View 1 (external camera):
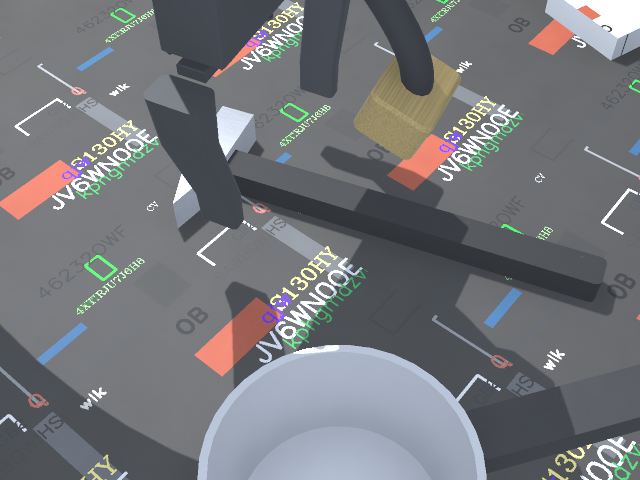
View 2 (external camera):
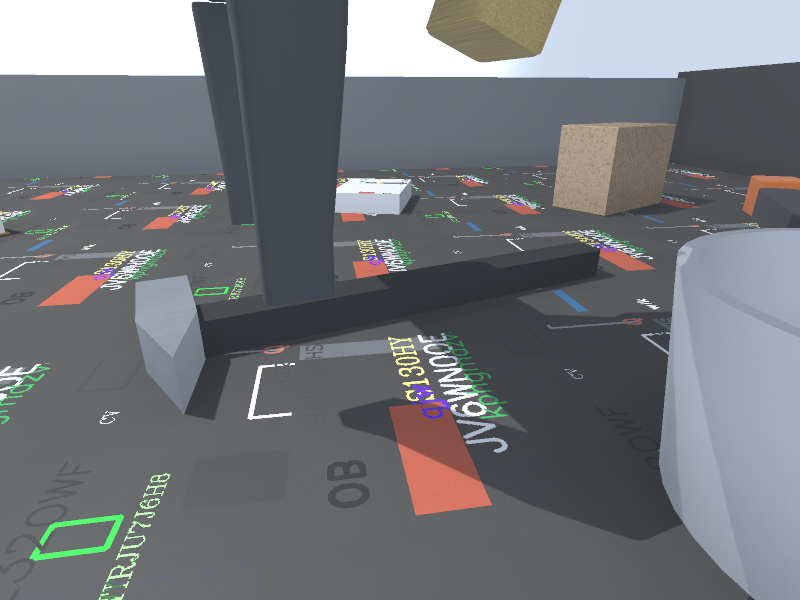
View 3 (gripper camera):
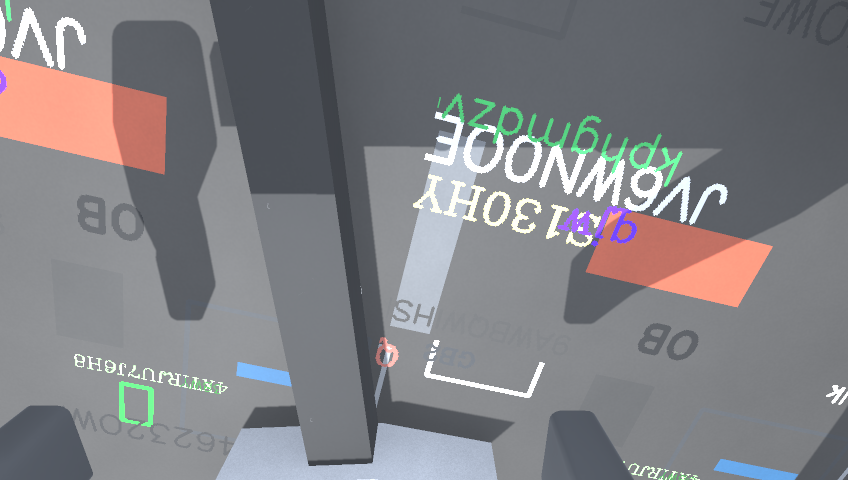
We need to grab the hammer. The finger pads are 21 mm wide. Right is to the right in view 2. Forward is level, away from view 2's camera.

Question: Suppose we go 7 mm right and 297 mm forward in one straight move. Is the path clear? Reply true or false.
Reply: true
